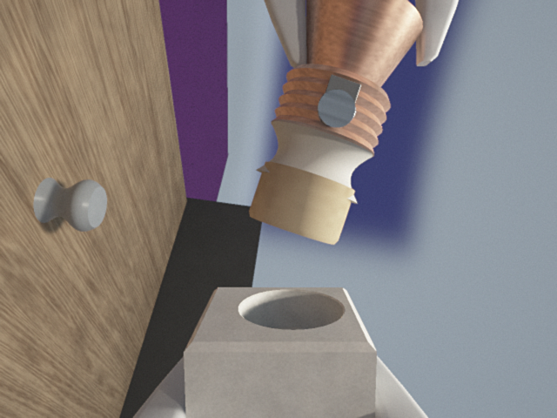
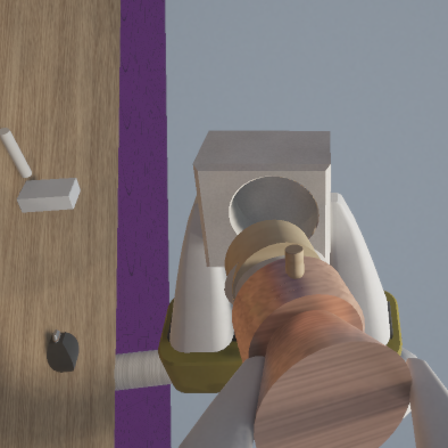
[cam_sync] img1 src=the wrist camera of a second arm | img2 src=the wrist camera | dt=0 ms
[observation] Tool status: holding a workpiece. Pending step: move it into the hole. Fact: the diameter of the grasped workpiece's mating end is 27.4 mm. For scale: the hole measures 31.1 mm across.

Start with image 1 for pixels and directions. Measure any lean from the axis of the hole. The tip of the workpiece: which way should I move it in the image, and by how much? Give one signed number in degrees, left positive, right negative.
-18°

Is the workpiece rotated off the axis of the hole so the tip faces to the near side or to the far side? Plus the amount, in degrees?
Near side, 7°
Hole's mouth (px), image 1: (291, 306)
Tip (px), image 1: (291, 229)
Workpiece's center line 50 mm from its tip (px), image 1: (345, 67)
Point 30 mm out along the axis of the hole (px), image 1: (291, 208)
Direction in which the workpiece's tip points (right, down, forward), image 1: [-0.31, 0.95, 0.02]
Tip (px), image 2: (267, 257)
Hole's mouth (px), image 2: (274, 215)
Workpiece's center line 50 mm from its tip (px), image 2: (315, 362)
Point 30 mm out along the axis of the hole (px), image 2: (265, 269)
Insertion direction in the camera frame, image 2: [-0.04, -0.48, 0.88]
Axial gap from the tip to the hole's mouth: 23.7 mm
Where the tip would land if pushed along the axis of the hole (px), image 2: (274, 216)
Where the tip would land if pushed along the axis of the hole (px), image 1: (291, 307)

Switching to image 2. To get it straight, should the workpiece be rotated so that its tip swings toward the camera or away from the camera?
Toward the camera
